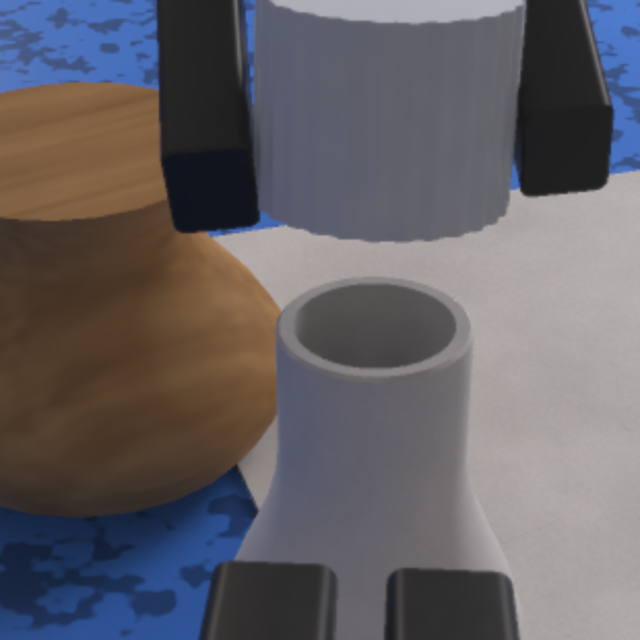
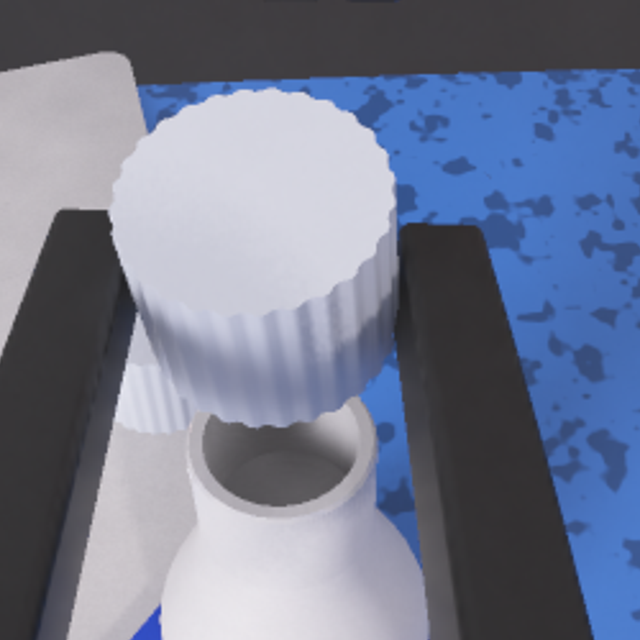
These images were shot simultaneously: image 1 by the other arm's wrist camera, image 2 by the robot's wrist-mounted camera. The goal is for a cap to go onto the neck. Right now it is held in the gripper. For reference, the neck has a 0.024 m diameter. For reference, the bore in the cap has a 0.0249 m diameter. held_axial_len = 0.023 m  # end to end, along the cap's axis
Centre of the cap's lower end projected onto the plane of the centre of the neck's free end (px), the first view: (377, 342)
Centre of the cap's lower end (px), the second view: (273, 316)
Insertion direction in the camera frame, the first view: [0.01, 0.80, 0.60]
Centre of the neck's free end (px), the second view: (280, 439)
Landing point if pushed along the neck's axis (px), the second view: (281, 413)

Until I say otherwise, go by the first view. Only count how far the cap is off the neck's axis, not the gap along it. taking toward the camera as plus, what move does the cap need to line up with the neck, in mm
-4.0 mm

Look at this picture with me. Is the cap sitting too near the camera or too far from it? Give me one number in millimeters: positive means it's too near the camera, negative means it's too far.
+4.0 mm
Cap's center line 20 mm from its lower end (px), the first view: (389, 17)
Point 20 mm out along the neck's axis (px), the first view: (377, 173)
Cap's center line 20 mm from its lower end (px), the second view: (254, 211)
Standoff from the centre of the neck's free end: 19.0 mm
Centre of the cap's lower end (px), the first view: (380, 198)
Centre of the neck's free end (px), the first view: (374, 324)

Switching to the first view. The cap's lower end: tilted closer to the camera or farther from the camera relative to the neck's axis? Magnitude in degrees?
Closer, 8.6°

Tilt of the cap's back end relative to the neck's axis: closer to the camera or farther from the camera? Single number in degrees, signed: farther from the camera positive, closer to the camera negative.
8.6

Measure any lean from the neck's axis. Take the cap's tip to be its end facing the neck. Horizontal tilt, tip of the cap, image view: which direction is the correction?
Right

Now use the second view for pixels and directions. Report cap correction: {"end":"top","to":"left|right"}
{"end":"top","to":"right"}

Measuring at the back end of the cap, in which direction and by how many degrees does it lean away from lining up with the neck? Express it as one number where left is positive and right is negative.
+3.1°
